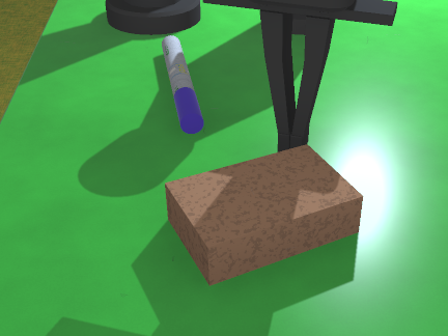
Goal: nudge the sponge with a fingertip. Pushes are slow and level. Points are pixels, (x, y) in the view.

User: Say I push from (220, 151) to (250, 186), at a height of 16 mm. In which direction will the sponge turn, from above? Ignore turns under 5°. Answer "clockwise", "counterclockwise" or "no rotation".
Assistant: no rotation
